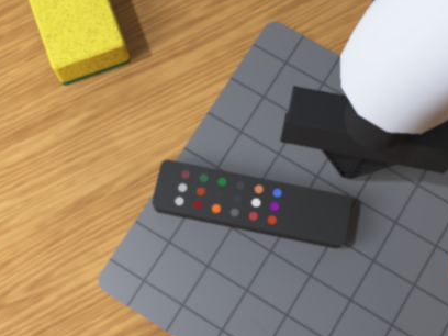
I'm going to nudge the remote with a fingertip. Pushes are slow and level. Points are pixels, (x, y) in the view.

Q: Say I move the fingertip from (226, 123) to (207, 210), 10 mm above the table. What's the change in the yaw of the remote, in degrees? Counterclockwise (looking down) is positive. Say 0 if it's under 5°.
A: 25
